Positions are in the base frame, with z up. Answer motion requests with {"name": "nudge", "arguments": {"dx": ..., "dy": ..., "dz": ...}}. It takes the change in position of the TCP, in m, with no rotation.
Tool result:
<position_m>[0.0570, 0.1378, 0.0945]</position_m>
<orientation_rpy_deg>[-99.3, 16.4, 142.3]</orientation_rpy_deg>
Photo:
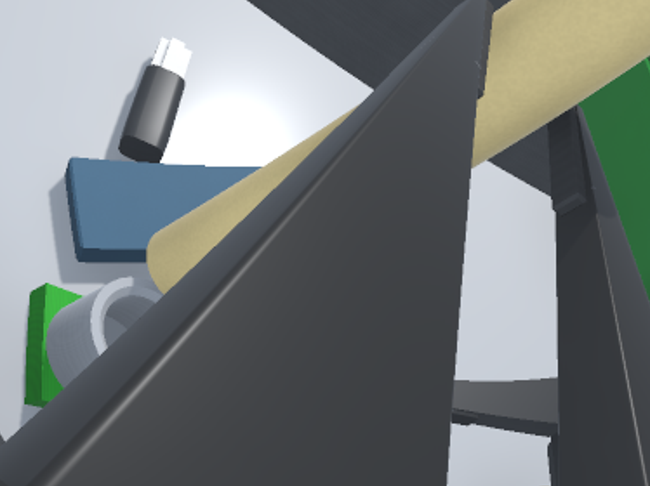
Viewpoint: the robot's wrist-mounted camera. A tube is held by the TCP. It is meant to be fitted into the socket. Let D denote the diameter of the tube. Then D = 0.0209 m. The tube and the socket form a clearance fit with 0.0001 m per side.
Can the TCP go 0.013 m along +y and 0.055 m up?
{"name": "nudge", "arguments": {"dx": 0.0000, "dy": 0.0130, "dz": 0.0550}}
